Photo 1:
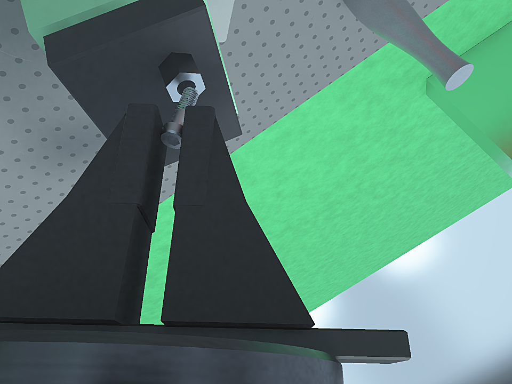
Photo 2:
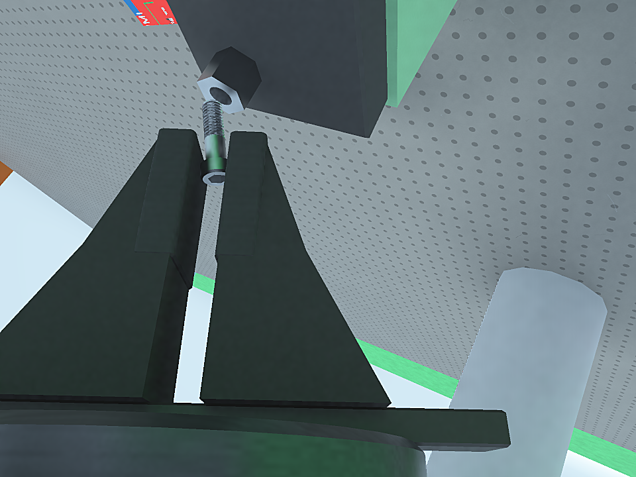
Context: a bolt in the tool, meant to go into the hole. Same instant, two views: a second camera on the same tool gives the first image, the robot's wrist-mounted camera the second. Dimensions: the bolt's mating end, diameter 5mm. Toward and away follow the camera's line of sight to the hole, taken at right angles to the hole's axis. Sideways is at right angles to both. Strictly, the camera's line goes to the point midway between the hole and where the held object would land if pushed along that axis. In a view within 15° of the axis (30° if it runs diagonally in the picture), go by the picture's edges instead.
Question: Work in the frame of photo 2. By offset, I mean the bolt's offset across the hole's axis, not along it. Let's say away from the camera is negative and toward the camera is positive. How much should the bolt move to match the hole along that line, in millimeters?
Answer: +0.7 mm
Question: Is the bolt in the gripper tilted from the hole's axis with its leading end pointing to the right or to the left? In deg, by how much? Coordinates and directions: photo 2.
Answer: Left, 28.4°
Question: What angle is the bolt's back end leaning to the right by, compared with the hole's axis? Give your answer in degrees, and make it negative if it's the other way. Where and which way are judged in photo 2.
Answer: 28.4
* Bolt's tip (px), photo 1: (191, 93)
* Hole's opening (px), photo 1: (186, 88)
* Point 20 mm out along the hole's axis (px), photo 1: (205, 132)
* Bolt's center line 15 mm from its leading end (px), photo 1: (177, 127)
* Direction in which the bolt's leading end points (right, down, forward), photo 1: [0.17, -0.81, 0.56]
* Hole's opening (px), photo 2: (220, 96)
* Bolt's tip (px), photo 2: (212, 105)
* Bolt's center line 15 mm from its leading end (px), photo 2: (216, 158)
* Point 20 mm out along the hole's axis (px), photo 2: (180, 159)
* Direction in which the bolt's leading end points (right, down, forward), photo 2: [-0.14, -0.93, 0.34]
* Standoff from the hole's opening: 3.1 mm
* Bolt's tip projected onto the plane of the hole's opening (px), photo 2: (218, 96)
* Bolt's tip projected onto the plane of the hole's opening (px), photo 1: (188, 86)
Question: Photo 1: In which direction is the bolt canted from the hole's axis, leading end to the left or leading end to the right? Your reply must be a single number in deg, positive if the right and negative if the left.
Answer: 30.3
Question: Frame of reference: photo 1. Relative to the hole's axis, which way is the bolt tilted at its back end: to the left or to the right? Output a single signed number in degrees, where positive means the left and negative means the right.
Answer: 30.3
